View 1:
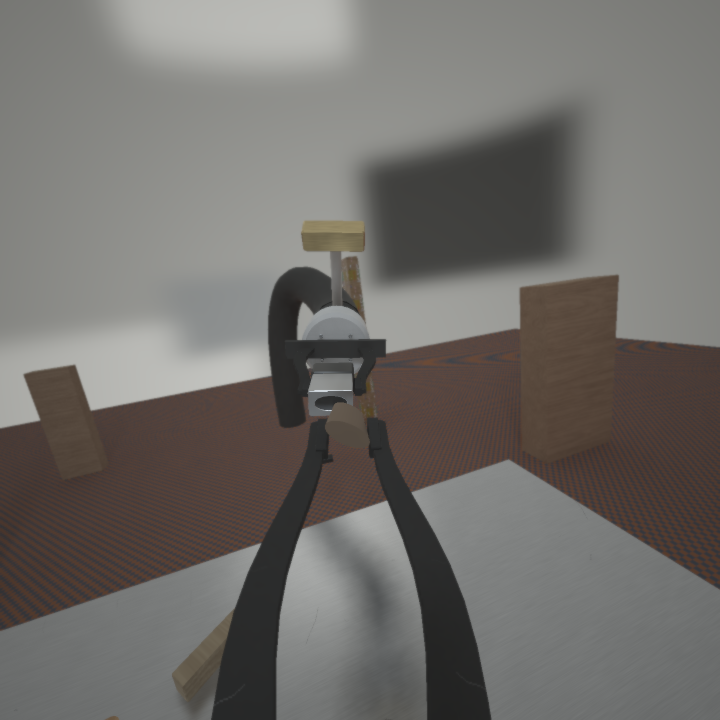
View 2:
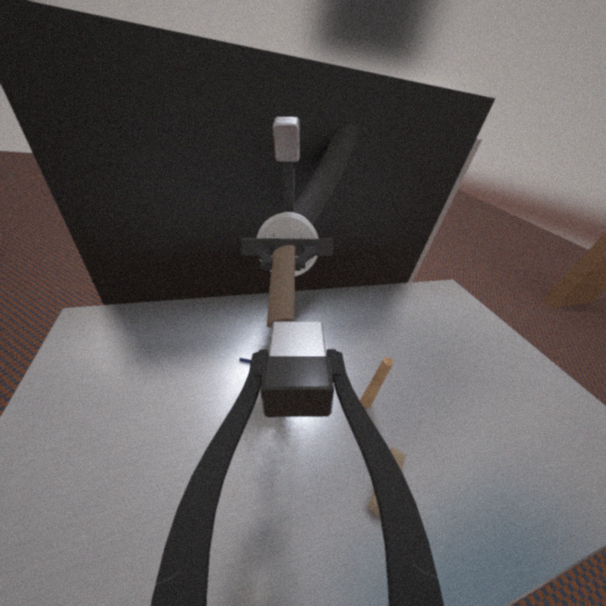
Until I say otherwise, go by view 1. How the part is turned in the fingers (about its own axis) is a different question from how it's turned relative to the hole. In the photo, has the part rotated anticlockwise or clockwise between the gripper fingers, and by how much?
It has rotated 25° clockwise between the fingers.
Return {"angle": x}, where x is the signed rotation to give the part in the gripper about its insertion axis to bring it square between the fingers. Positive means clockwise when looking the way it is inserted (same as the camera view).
{"angle": -25}
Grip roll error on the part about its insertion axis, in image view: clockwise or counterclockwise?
clockwise
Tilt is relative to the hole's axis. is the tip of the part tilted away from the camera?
yes
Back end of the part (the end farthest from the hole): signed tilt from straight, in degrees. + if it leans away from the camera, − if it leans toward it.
-21°
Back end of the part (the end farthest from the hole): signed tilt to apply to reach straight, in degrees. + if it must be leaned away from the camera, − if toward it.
21°
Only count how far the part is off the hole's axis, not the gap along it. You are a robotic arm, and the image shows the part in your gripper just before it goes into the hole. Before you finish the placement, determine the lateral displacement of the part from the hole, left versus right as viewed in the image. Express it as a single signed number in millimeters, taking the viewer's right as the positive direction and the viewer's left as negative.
+13 mm
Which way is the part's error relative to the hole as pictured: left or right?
Right
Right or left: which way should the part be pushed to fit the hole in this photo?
It should be pushed to the left.
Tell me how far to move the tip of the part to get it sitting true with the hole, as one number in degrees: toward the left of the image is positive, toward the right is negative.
2°
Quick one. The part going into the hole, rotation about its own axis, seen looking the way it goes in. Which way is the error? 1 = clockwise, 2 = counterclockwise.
1
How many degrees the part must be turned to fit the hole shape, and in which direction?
25° counterclockwise
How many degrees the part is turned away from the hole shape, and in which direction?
25° clockwise
